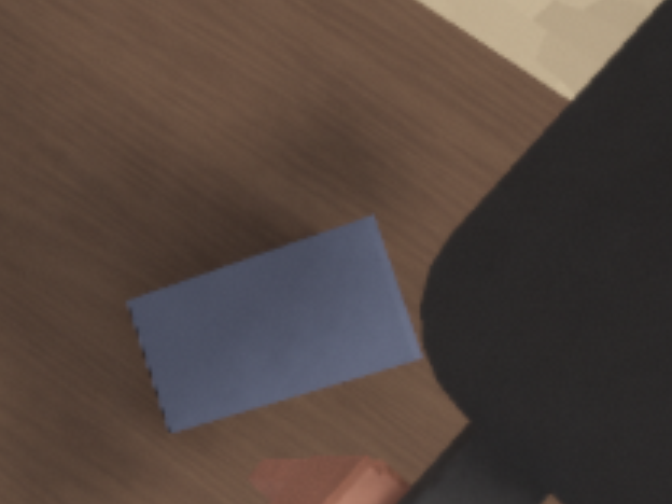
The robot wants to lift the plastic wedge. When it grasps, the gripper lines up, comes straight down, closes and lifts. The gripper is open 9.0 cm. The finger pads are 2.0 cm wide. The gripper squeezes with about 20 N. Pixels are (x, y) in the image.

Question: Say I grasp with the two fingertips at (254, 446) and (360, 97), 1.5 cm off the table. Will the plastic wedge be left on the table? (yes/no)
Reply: yes
